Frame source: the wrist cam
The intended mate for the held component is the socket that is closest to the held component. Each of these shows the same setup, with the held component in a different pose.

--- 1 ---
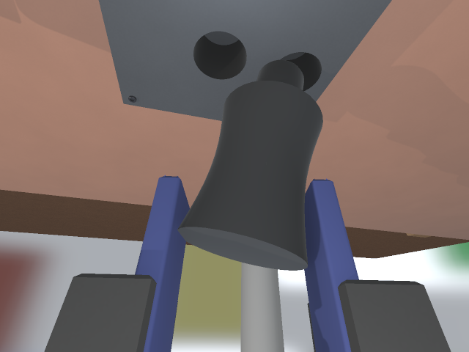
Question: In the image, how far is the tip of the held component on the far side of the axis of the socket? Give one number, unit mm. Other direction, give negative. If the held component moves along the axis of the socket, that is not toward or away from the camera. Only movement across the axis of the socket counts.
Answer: -2.2
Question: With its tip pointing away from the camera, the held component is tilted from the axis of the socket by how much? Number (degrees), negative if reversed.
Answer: 5

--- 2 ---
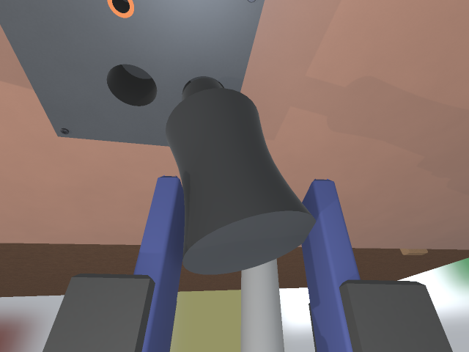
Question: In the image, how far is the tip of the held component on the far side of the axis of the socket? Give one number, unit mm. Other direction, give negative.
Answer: -5.0
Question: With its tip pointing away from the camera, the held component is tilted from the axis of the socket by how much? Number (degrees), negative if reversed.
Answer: 3
